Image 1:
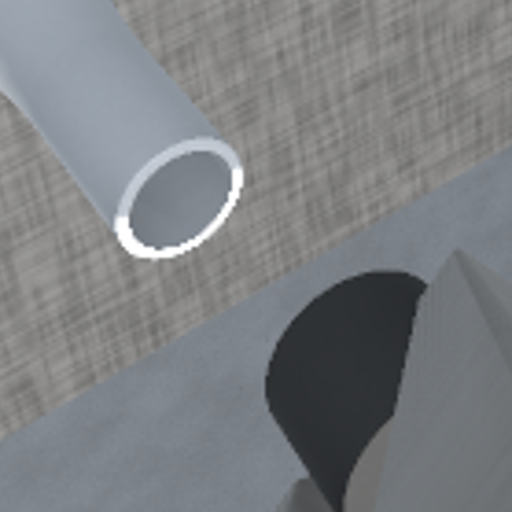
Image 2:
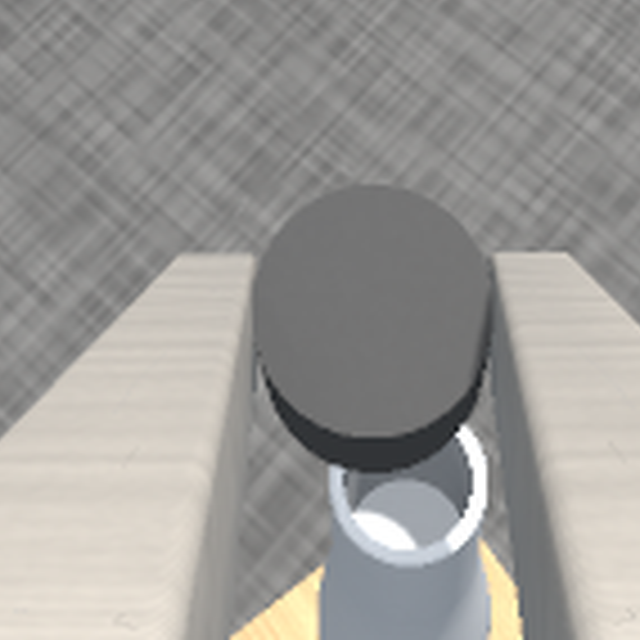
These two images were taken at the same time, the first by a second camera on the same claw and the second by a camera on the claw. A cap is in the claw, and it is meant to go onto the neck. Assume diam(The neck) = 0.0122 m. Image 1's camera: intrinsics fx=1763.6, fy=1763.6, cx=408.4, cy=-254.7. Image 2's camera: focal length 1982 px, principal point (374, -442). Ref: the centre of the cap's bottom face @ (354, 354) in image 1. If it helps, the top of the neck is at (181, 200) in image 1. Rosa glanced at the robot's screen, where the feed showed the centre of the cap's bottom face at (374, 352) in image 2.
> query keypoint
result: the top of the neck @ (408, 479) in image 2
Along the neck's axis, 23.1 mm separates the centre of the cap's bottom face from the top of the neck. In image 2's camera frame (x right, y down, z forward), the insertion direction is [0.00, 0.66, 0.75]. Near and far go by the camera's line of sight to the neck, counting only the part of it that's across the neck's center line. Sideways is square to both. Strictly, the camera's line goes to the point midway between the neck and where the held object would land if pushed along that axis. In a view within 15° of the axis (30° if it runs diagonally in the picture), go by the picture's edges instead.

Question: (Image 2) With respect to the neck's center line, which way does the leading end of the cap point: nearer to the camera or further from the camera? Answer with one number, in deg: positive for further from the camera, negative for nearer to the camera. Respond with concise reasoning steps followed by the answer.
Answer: Leading end at (374, 352)
10 mm back along its center line: (373, 319)
If it were straight, that would be at (373, 296)
The difference has a component of 22.7 px nearer to the camera
At about 15.58 px/mm, that's 22.7 / 15.58 = 1.5 mm
Its tail end leans asin(1.5 / 10) = 9° that way, so its leading end points further from the camera
So: +9
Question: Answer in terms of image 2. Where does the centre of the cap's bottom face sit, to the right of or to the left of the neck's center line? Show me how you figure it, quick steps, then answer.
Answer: Leading end at (374, 352), neck at (408, 479)
Gap along the axis ≈ 23.1 mm
Pushed straight on, it lands at (374, 462)
Its miss has a component of 33.8 px to the left
Scale that way ≈ 13.05 px/mm
Offset = 33.8 / 13.05 = 2.6 mm
So: left
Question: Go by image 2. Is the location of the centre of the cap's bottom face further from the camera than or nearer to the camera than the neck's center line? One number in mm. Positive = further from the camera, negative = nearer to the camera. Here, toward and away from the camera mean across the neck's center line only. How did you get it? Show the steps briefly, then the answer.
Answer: Image 2: leading end at (374, 352), neck at (408, 479)
Image 1: leading end at (354, 354), neck at (181, 200)
Let g be the gap along the axis, d the offset away from image 2's camera, and s the offset to the right in image 2
s ≈ -2.6 mm
In image 2 it looks 7.7 mm out along the axis: 0.29 g + 0.96 d + 0.03 s = 7.7
In image 1 it looks 17.4 mm out along the axis: 0.75 g + 0.62 d + 0.24 s = 17.4
Solving: g = 23.1 mm, d = 1.1 mm
So: +1.1
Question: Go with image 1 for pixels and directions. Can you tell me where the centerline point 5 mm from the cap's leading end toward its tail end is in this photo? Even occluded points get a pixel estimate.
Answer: (384, 395)
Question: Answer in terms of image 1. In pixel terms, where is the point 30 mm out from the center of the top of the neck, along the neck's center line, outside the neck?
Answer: (375, 440)
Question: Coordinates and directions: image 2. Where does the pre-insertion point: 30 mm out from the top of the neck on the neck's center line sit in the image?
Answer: (413, 333)
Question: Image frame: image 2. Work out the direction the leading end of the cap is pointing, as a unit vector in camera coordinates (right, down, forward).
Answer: [0.01, 0.55, 0.84]
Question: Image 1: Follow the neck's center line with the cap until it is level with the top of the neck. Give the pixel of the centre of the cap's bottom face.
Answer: (208, 179)
